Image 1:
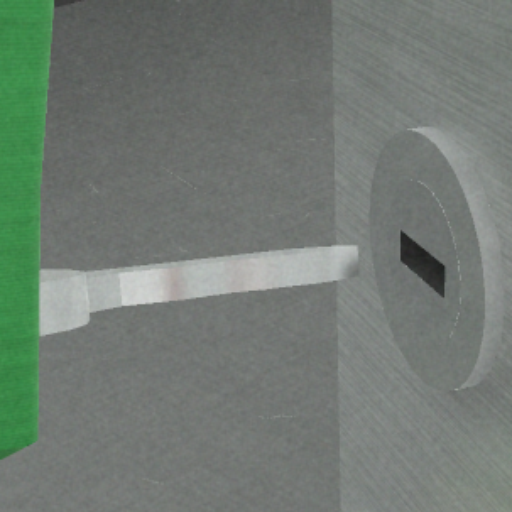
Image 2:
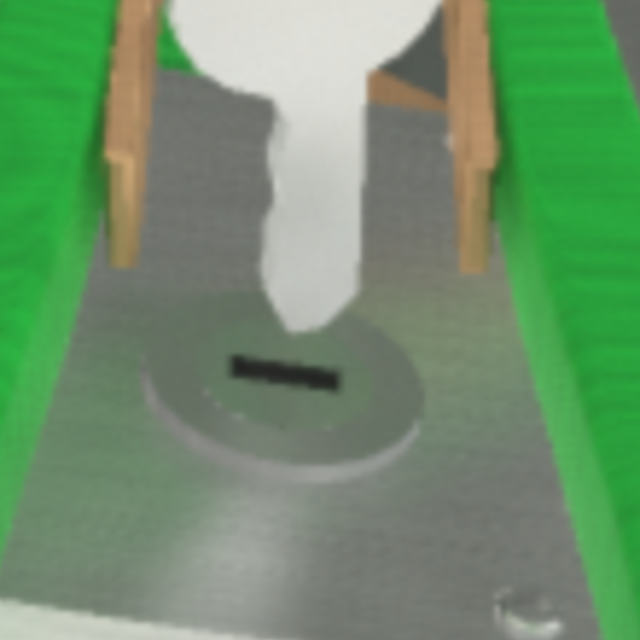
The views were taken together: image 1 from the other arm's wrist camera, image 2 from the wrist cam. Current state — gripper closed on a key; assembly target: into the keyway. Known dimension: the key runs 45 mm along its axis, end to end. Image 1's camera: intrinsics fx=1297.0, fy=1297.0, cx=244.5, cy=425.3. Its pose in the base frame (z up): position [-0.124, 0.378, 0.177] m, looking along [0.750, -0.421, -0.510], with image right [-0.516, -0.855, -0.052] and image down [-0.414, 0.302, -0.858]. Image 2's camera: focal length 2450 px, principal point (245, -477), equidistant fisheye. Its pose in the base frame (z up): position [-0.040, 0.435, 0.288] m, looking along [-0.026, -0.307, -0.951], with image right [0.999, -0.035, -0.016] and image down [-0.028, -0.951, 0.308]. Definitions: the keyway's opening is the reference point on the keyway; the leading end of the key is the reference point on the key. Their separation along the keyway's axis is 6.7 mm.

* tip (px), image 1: (350, 260)
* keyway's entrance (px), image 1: (422, 263)
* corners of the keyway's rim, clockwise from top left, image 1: (400, 229), (445, 266), (444, 298), (400, 260)
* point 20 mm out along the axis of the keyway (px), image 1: (199, 306)
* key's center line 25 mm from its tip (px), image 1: (71, 293)
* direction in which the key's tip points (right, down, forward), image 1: [0.87, -0.16, 0.46]
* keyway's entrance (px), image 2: (284, 374)
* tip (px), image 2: (301, 319)
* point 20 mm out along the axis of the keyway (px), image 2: (333, 169)
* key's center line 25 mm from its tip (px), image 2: (305, 72)
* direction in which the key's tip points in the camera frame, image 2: [0.00, 0.90, 0.44]
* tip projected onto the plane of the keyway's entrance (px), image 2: (285, 385)
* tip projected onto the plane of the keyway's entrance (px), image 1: (422, 246)

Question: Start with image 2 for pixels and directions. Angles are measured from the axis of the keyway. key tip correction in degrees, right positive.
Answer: -8.7

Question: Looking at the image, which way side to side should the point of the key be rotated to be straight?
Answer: Left

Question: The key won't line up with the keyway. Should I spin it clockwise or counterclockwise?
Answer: Spin it 18.8° clockwise.

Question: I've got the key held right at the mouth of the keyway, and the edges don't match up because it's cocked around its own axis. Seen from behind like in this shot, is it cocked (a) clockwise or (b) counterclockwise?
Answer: b

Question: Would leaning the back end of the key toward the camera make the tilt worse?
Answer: Yes

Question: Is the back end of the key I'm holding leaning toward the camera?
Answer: Yes.

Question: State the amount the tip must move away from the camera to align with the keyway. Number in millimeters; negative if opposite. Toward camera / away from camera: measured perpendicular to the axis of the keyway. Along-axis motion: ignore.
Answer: 1.5

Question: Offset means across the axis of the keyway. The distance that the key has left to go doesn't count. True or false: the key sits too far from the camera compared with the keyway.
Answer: False
